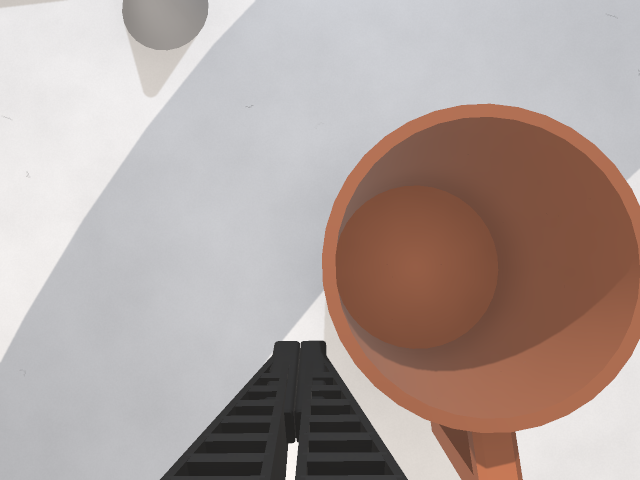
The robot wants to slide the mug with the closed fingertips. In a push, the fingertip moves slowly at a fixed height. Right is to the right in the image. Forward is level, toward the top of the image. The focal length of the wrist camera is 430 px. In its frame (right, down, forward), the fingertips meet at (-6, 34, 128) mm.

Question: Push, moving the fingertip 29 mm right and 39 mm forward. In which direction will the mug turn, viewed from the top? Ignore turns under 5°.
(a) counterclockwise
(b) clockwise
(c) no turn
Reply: b
